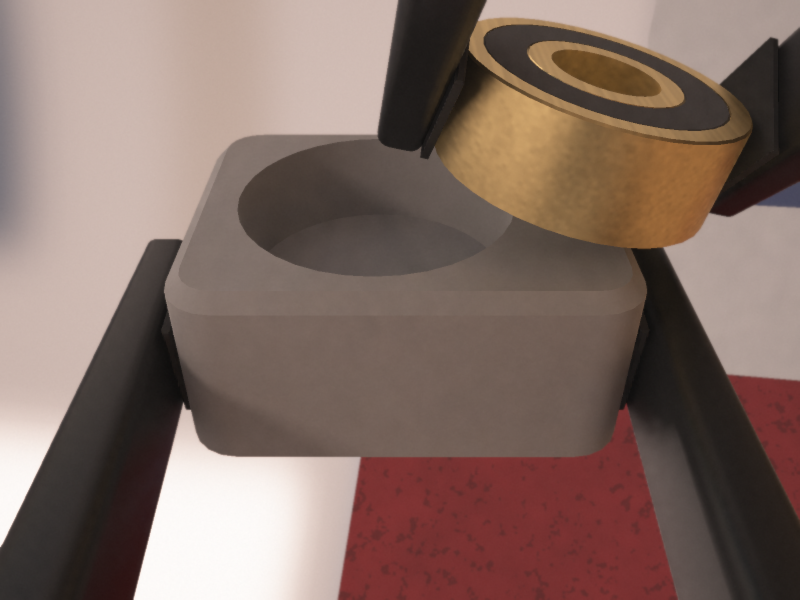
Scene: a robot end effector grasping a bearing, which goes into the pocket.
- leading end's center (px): (568, 169)
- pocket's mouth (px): (376, 197)
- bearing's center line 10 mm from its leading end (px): (594, 101)
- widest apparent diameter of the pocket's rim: 277 px
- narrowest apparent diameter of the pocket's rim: 137 px
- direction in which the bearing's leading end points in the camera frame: [-0.22, 0.79, 0.58]
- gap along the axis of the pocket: 0.45 cm
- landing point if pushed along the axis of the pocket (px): (563, 198)
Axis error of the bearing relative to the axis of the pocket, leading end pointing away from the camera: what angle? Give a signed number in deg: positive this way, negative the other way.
-2
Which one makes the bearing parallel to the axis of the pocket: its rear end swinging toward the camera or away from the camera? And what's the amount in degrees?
toward, 2°
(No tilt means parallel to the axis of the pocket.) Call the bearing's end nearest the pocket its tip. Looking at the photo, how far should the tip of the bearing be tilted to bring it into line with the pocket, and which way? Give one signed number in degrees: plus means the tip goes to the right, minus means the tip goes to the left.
13°
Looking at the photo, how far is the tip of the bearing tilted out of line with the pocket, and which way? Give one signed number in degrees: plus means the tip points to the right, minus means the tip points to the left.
-13°
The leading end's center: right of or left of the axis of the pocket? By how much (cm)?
right, 2.62 cm
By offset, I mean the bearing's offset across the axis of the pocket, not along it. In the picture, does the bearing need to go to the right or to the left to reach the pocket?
It needs to go to the left.
